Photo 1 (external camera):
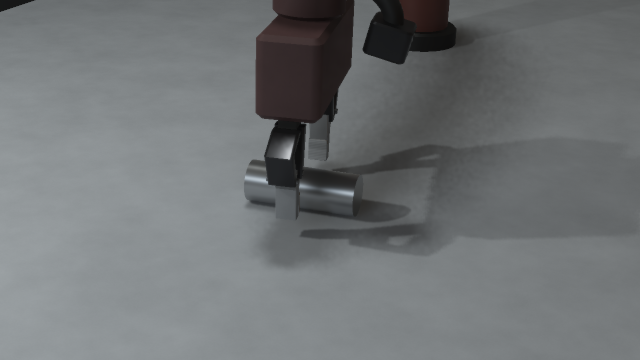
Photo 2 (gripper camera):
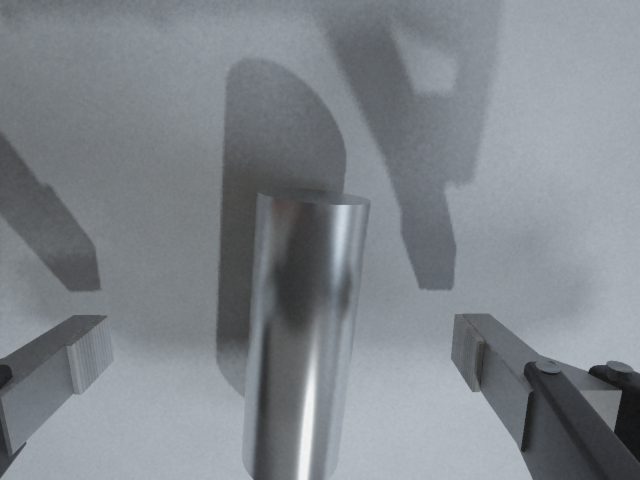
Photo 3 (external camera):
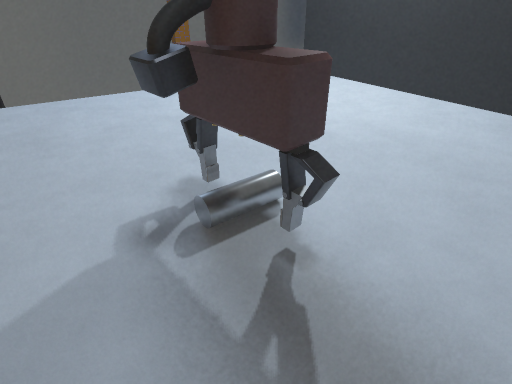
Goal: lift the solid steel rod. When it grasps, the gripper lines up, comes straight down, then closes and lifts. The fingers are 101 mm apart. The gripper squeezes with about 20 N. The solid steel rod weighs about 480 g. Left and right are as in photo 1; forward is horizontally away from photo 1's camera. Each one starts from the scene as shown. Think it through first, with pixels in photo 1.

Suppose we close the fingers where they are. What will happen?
Open fingertips: [289, 213] and [317, 160]
Their height above the table: 15 mm
Way in: clear.
The fingers overlap it by 16 mm from their tips.
Width at the pads: 31 mm
Once gripped, the pads press on it head-on.
Weight: about 480 g
Center of mass: [303, 187], 1 mm horizontally from the middle of where it's gripped
The pads can hold that.
Answer: It's held firmly, and lifts cleanly.

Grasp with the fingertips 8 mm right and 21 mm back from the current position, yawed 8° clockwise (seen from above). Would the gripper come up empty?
Open fingertips: [289, 224] and [335, 171]
Their height above the table: 15 mm
Way in: clear.
The fingers overlap it by 16 mm from their tips.
Width at the pads: 30 mm
Once gripped, the pads press on it head-on.
Weight: about 480 g
Center of mass: [303, 187], 12 mm horizontally from the middle of where it's gripped
The pads can hold that.
Answer: No
